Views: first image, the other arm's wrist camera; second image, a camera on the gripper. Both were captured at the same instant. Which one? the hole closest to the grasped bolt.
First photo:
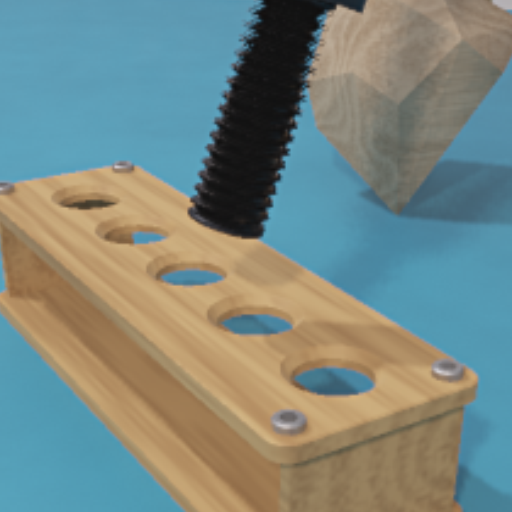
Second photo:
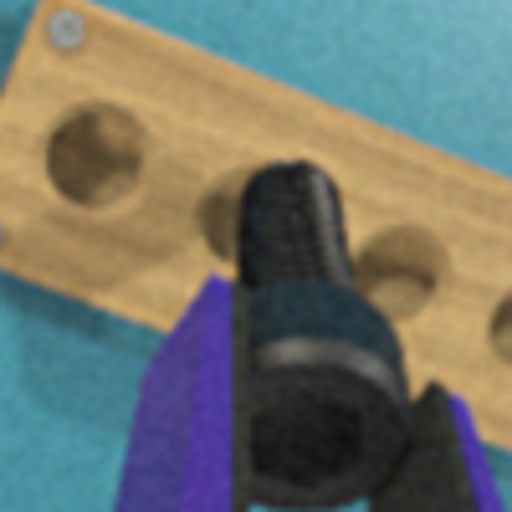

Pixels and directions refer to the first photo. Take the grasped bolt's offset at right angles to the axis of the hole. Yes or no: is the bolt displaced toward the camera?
Yes
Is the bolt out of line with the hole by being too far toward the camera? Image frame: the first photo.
Yes
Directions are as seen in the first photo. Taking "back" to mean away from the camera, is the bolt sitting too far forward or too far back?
too far forward
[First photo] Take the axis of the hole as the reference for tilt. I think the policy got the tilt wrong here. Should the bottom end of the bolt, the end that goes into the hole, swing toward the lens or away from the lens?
away
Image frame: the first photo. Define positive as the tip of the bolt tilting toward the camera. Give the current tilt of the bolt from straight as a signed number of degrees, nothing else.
7.8
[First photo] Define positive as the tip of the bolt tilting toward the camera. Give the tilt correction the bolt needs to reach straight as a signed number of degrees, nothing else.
-7.8
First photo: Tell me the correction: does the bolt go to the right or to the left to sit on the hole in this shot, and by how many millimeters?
To the right, 6.0 millimeters
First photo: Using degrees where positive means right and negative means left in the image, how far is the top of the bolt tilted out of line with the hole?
17.8°
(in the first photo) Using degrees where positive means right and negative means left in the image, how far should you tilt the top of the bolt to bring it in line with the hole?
-17.8°
